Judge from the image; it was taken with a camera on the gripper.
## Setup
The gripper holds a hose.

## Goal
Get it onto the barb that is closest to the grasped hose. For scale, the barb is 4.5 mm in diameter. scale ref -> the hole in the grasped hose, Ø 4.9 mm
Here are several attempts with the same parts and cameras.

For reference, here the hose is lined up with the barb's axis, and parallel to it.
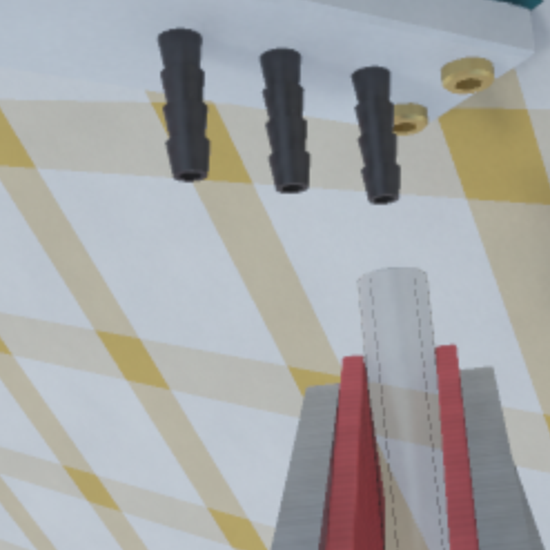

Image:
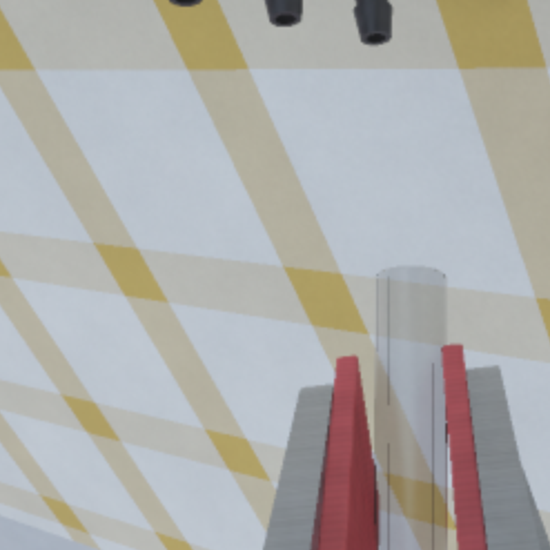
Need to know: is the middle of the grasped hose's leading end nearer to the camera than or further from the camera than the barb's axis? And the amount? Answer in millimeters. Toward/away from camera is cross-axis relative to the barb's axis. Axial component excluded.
0 mm
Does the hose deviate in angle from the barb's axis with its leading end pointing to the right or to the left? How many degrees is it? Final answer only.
Right, 6°
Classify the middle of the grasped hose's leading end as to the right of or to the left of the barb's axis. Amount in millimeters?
Right, 1 mm
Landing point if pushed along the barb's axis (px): (385, 39)

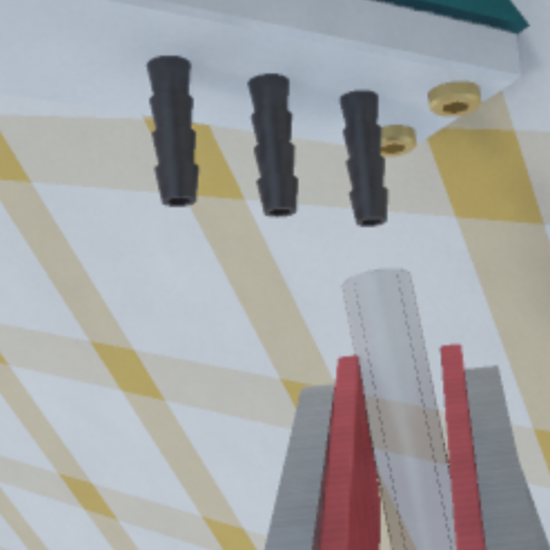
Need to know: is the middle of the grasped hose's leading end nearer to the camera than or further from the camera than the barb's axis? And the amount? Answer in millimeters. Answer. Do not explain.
Nearer, 2 mm
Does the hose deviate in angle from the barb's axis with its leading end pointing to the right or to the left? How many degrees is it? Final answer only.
Left, 5°
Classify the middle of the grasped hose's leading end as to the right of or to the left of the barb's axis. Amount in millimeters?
0 mm
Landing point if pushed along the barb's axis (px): (369, 217)

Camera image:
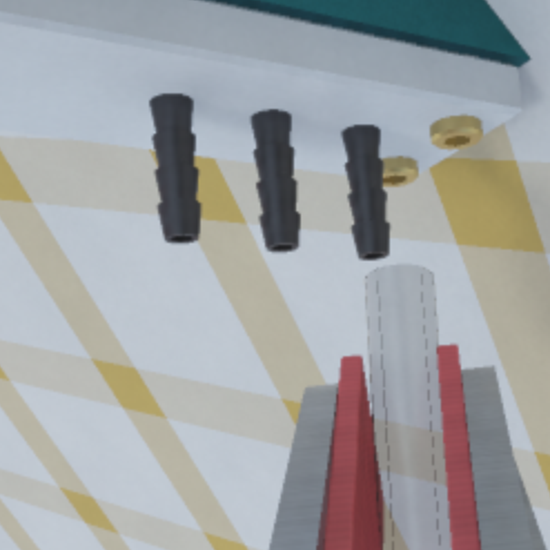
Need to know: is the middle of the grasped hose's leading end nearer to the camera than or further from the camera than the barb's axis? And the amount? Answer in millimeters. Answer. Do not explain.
Nearer, 1 mm
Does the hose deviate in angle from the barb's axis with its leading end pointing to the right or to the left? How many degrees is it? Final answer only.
Right, 2°
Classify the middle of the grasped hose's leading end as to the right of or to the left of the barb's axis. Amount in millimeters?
Right, 3 mm
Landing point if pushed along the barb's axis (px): (396, 250)

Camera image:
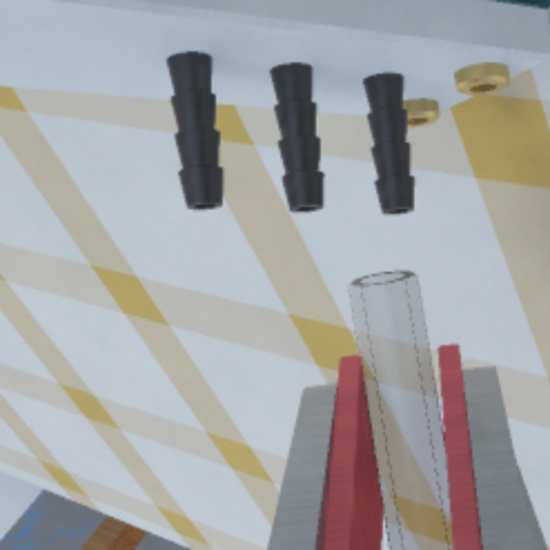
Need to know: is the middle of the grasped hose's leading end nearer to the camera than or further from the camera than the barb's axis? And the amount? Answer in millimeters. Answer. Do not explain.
Nearer, 1 mm
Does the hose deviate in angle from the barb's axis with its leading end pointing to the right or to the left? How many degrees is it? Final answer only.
Left, 3°
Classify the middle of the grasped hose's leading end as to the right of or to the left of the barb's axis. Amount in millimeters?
Left, 2 mm
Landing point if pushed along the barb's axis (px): (375, 212)

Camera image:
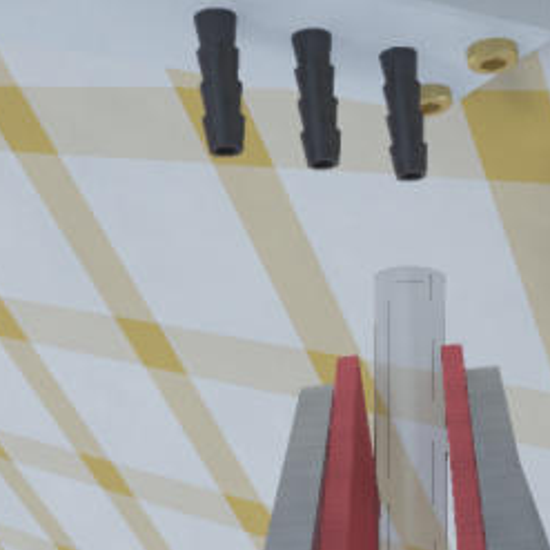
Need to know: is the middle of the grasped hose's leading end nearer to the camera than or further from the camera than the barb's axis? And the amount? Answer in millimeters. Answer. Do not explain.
Nearer, 3 mm
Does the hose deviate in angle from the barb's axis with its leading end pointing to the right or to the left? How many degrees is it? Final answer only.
Right, 5°
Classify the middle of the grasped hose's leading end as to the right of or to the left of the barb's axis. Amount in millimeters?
Left, 1 mm
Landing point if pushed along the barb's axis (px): (398, 167)

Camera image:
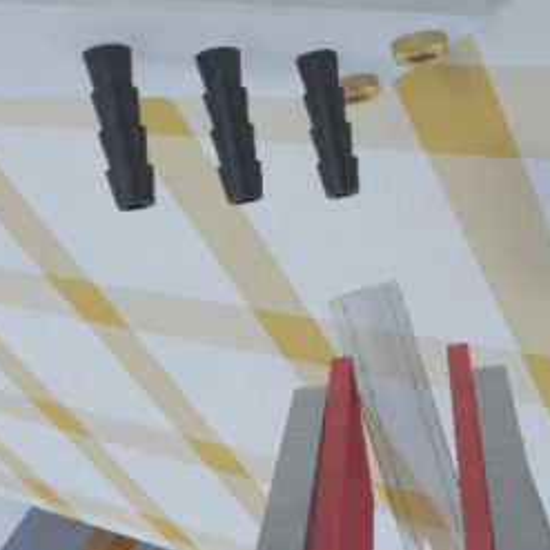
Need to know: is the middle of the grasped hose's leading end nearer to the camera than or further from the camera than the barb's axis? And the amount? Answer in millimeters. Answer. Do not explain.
Further, 2 mm
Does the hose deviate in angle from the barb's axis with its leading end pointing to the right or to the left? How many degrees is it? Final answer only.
Left, 6°
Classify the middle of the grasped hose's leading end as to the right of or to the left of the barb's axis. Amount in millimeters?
0 mm
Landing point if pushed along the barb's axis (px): (344, 198)

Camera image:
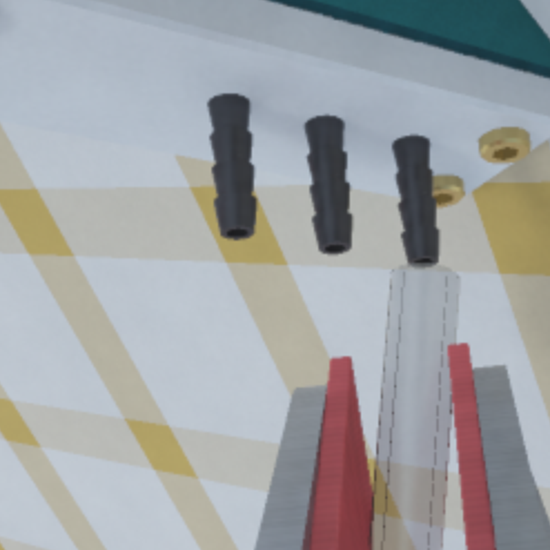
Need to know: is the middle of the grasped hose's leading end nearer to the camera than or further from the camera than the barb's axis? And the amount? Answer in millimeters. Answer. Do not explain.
Nearer, 2 mm
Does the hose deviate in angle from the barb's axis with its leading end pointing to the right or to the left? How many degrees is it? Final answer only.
Right, 10°
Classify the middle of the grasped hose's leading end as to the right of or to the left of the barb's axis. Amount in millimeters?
0 mm
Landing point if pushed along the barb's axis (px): (423, 255)
